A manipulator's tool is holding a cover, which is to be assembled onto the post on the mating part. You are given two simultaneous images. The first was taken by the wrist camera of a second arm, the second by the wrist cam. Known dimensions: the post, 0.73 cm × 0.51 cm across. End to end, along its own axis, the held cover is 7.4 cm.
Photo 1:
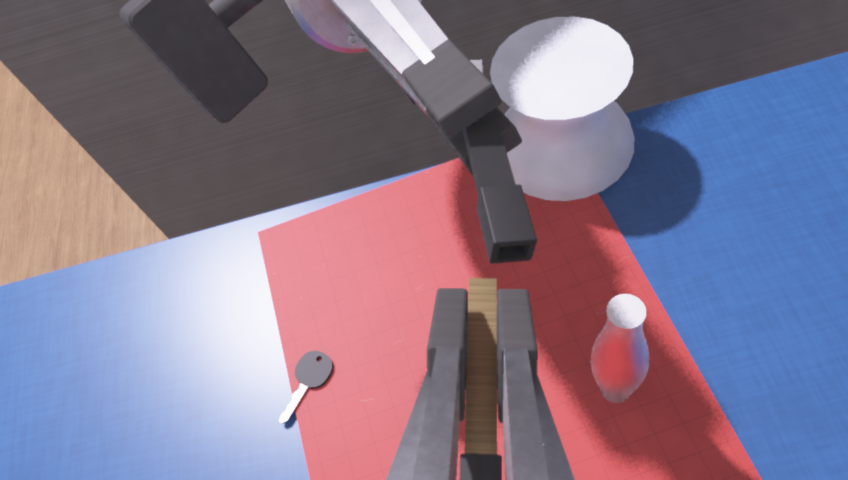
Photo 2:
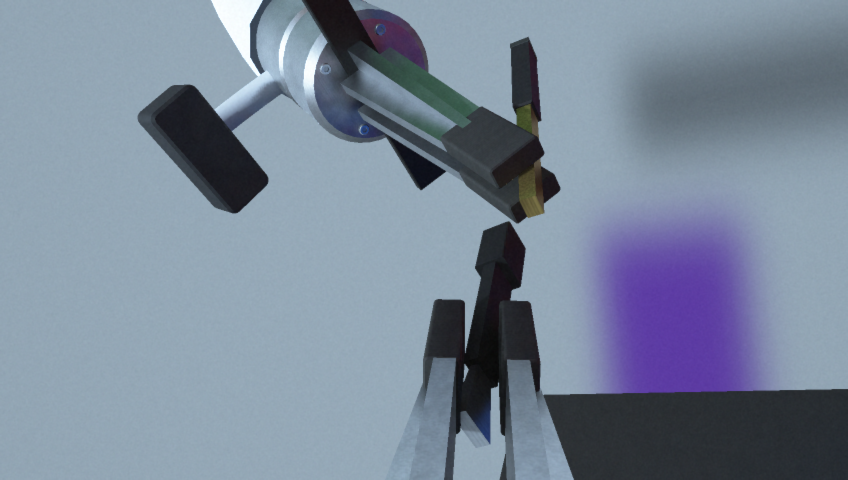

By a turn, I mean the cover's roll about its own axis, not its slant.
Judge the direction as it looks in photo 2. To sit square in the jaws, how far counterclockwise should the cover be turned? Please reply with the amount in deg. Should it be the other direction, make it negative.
-29.1

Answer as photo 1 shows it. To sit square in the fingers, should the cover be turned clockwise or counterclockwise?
Counterclockwise
